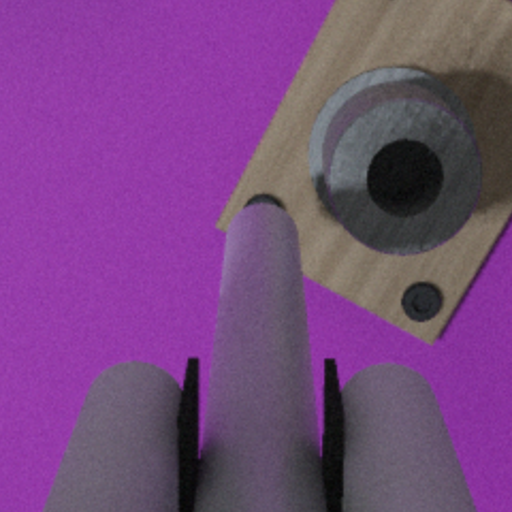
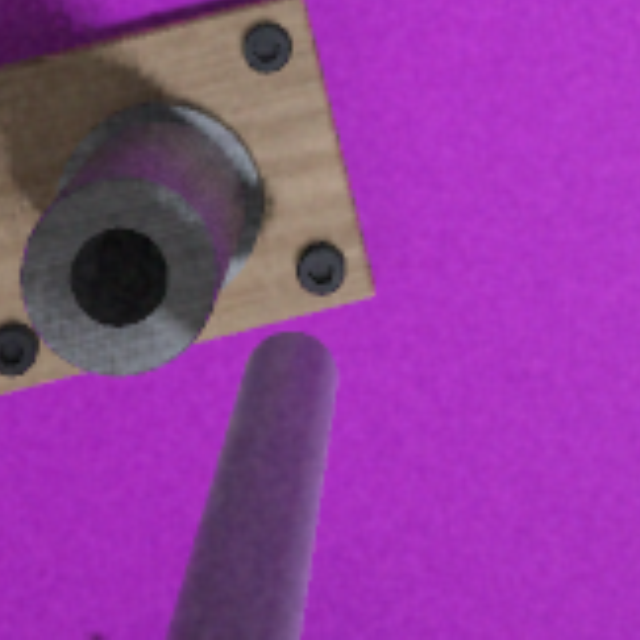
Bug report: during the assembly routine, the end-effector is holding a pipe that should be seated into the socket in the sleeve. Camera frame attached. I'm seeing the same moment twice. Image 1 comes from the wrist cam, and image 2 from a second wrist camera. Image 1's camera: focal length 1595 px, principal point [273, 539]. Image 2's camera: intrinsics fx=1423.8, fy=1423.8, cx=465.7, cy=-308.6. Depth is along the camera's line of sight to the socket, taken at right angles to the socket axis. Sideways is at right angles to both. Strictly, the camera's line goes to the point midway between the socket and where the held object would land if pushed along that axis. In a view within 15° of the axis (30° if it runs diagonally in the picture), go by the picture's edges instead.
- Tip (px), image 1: [262, 239]
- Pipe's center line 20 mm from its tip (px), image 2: [269, 476]
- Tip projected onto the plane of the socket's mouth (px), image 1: [262, 234]
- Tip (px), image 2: [290, 378]
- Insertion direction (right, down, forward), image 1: [0.00, -0.37, 0.93]
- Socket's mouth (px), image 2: [119, 277]
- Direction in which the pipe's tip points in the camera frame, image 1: [0.00, -0.37, 0.93]
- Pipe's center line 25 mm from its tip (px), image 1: [262, 278]
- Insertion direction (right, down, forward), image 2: [-0.02, 0.03, 1.00]
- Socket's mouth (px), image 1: [404, 178]
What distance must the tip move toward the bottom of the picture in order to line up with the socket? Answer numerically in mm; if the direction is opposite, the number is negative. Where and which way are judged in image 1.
-7.7
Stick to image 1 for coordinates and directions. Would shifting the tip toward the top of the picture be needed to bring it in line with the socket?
Yes
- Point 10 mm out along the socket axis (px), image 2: [97, 314]
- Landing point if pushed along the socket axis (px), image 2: [294, 361]
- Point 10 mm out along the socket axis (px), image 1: [411, 190]
